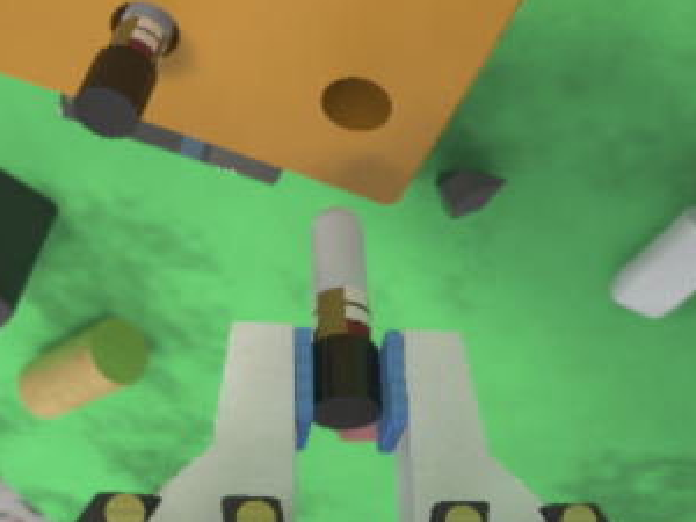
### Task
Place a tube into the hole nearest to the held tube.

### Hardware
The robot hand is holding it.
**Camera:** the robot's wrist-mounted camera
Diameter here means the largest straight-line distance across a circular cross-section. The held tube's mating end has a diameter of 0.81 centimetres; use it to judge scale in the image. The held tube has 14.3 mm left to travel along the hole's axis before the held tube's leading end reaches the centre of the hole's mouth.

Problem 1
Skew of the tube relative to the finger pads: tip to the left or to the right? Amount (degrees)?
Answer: 0 degrees

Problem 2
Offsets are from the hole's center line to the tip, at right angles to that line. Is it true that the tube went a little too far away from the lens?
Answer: Yes

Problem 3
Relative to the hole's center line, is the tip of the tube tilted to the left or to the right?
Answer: left

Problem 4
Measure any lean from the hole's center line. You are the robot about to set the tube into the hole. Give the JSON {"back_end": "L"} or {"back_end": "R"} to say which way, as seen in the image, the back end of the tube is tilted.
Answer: {"back_end": "R"}
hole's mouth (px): (356, 105)
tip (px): (336, 212)
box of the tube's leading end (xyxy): [324, 205, 348, 220]
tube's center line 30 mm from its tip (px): (344, 382)
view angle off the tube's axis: 50 degrees
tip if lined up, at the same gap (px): (344, 168)
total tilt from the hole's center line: 11 degrees
